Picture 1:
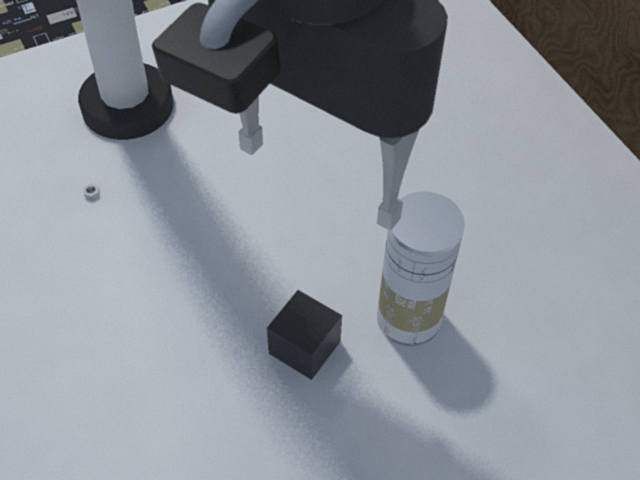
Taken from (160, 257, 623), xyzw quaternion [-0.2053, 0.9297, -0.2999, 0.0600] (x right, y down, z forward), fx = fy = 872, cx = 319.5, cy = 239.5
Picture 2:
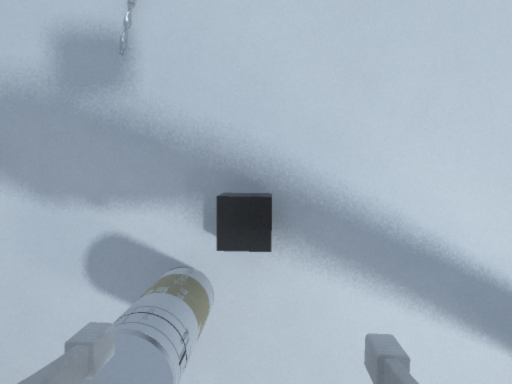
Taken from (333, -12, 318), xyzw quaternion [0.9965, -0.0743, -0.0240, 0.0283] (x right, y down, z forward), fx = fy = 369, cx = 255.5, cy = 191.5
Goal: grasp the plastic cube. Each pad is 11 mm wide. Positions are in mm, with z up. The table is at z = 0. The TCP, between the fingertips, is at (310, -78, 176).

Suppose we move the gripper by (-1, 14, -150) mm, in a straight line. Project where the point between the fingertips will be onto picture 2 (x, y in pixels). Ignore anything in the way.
(251, 239)

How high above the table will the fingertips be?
26 mm

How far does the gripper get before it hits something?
All the way

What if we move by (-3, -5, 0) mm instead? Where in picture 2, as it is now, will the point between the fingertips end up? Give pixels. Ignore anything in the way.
(232, 356)

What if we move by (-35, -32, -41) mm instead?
(188, 375)
